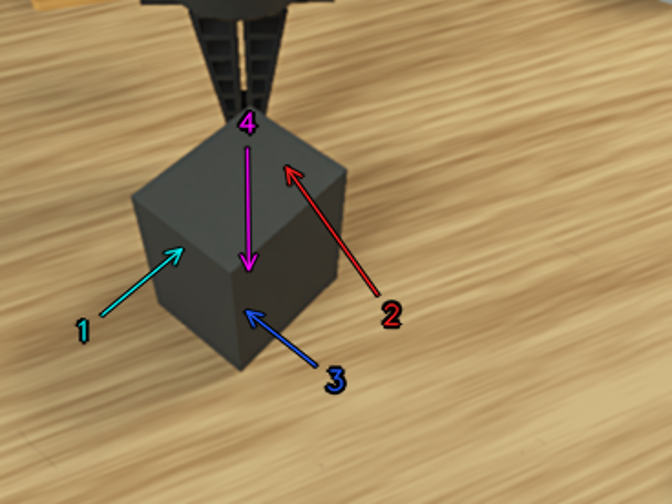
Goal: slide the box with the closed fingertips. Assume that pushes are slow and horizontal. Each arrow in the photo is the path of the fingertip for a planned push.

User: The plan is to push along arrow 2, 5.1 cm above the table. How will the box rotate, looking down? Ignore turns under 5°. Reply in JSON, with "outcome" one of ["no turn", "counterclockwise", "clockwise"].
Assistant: {"outcome": "counterclockwise"}
